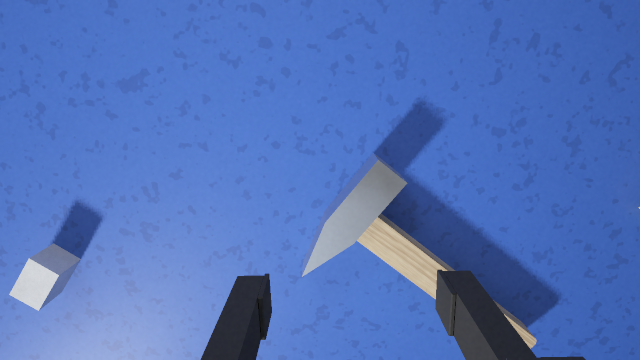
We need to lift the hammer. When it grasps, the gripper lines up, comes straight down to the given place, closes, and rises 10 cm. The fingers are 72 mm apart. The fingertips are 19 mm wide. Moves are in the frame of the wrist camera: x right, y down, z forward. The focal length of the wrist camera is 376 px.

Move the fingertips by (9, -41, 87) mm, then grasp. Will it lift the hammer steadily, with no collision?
Yes.

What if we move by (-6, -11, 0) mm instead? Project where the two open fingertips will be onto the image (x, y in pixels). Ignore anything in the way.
(258, 268) and (423, 264)

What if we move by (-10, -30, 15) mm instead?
(254, 221) and (405, 217)
